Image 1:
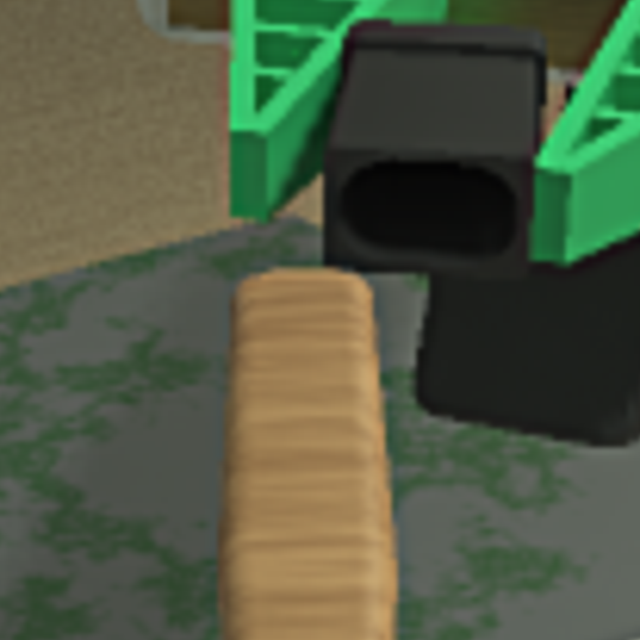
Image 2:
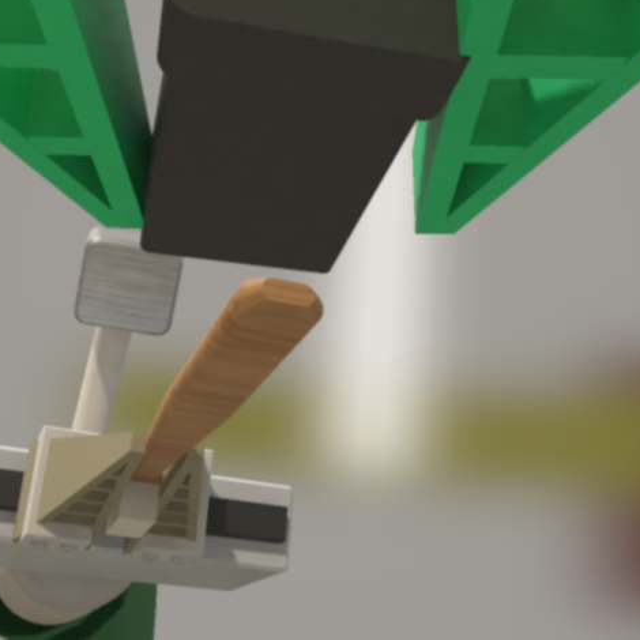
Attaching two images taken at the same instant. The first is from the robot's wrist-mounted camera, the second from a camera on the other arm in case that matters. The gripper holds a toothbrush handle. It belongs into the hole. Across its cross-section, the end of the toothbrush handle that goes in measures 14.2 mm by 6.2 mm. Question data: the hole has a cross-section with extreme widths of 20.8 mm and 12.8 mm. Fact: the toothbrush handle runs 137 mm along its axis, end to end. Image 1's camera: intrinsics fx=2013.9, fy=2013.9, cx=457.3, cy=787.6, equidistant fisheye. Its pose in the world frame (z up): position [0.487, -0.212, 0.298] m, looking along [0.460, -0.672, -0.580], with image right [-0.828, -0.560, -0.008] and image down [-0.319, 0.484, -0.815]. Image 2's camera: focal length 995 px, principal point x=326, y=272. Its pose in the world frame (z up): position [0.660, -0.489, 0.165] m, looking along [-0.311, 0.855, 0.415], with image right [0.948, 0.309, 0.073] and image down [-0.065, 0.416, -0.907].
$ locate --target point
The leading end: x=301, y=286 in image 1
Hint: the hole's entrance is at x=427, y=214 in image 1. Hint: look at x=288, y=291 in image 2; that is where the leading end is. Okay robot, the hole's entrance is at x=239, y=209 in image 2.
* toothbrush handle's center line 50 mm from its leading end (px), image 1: x=305, y=539
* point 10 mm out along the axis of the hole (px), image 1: x=423, y=248
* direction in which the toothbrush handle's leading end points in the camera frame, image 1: [-0.07, -0.62, 0.78]
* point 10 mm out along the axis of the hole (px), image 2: x=227, y=245
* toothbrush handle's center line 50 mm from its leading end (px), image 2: x=206, y=394
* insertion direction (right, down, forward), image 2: [0.25, -0.43, -0.87]
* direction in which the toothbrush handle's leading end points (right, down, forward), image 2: [0.35, -0.41, -0.84]
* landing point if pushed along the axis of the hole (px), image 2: x=331, y=209
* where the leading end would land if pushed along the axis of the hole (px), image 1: x=324, y=195
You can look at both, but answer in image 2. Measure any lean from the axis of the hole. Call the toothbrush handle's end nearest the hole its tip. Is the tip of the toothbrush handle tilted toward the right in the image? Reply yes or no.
yes
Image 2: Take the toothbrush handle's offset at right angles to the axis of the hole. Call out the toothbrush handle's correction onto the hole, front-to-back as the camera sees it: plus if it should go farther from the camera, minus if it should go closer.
-5 mm
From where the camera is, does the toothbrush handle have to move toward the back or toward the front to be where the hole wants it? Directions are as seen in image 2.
front
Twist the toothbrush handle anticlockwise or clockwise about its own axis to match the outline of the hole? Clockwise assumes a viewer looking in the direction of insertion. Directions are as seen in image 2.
clockwise
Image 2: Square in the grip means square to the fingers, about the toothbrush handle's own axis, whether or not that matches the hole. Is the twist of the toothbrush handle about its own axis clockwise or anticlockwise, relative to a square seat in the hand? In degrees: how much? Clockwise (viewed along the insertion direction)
0°
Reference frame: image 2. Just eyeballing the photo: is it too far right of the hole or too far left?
It's too far right.
